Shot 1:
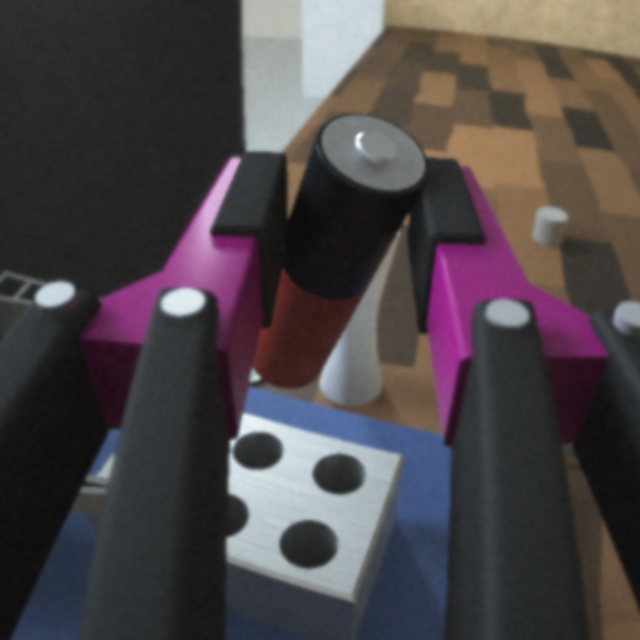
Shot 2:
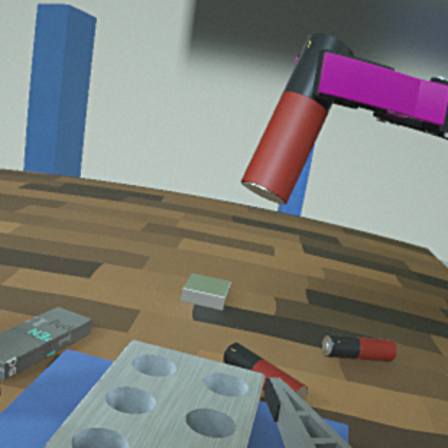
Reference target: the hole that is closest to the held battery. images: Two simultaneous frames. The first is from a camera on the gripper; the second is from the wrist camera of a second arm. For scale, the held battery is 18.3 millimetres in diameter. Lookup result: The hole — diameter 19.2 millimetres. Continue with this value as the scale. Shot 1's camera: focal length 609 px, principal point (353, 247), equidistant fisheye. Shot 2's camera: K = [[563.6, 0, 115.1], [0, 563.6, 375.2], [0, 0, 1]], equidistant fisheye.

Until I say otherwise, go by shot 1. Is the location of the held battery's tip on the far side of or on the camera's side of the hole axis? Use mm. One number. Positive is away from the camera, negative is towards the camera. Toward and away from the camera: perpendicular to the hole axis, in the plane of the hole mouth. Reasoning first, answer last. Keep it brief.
Shot 1: lower end at (286, 354), hole at (308, 543)
Shot 2: lower end at (263, 193), hole at (225, 384)
Let g be the gap along the axis, d the offset away from shot 1's camera, and s the offset to the right in shot 1
s ≈ -3.9 mm
In shot 1 it looks 43.7 mm out along the axis: 0.52 g + 0.86 d + 0.02 s = 43.7
In shot 2 it looks 68.9 mm out along the axis: 0.88 g - 0.16 d + 0.45 s = 68.9
Solving: g = 80.7 mm, d = 2.1 mm
So: +2.1
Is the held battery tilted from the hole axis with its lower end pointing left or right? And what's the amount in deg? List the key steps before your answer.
Lower end at (286, 354)
50 mm back along its center line: (346, 214)
If it were straight, that would be at (279, 153)
The difference has a component of 63.2 px right
At about 5.57 px/mm, that's 63.2 / 5.57 = 11.3 mm
Its upper end leans asin(11.3 / 50) = 13° that way, so its lower end points left
So: left, 13°
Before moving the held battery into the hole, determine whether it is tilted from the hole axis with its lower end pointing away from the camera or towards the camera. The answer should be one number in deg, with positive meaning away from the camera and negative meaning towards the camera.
+20
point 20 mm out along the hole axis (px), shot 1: (307, 510)
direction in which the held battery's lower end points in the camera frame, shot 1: [-0.29, 0.61, 0.74]
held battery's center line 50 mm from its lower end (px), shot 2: (317, 78)
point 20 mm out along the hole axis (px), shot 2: (235, 341)
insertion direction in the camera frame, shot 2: [-0.11, 0.87, 0.49]
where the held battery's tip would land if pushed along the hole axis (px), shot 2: (222, 388)
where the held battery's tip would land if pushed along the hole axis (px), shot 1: (296, 538)
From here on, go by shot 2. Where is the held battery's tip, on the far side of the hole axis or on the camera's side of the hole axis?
camera's side
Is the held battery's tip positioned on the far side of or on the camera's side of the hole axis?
camera's side
